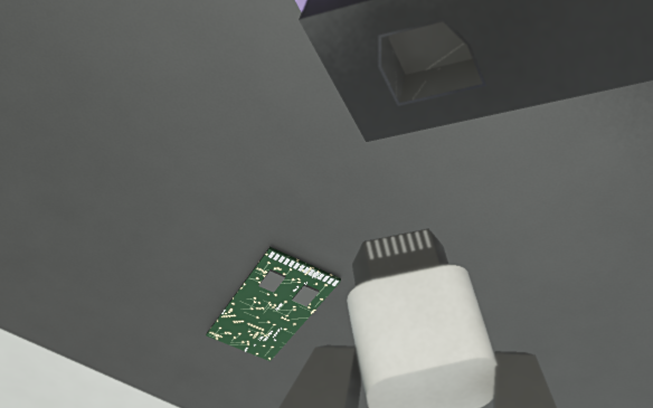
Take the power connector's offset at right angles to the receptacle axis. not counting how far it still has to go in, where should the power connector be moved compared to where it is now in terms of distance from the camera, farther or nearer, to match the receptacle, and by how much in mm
nearer, 19.8 mm
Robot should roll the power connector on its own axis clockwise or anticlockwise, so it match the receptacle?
anticlockwise
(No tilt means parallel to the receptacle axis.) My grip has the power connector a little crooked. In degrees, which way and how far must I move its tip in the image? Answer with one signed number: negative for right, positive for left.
-20°
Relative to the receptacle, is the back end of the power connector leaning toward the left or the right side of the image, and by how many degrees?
Toward the right side, 20 degrees
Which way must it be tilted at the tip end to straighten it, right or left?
right
